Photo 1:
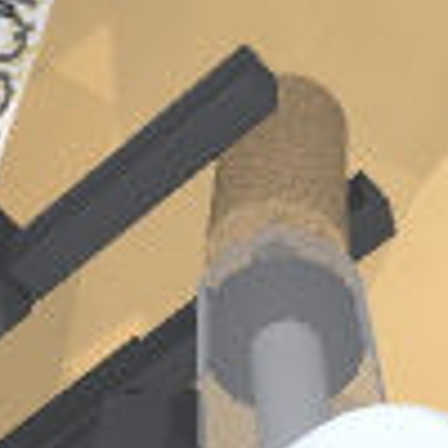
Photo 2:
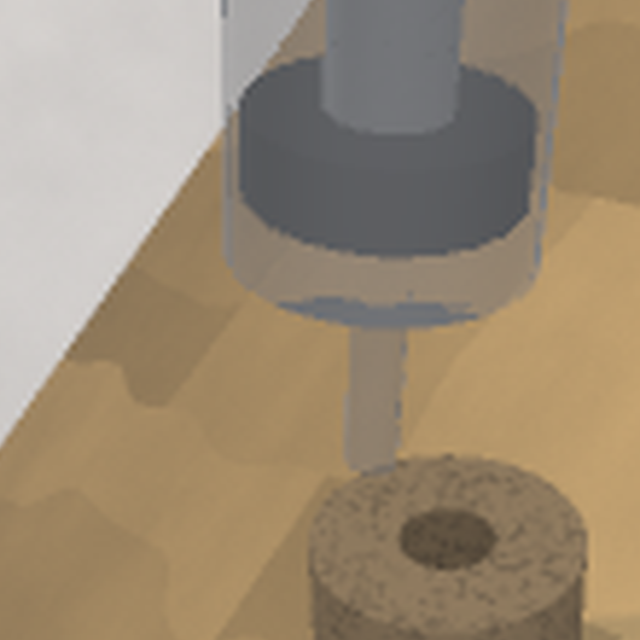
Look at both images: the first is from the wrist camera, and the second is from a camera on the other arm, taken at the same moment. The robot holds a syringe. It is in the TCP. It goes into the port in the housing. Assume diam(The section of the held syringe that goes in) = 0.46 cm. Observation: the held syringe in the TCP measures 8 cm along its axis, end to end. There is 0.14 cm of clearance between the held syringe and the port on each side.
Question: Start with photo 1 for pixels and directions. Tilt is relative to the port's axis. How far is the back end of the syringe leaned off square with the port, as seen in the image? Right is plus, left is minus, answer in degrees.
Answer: 5°
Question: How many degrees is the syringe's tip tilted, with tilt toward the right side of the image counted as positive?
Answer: -5°
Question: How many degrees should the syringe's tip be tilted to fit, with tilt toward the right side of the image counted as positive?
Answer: 5°
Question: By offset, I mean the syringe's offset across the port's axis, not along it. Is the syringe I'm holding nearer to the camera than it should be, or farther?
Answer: It's nearer than it should be.
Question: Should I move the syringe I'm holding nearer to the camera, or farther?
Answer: I should move it farther.
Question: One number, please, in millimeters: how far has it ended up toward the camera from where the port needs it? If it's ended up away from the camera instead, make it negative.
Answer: +7.3 mm
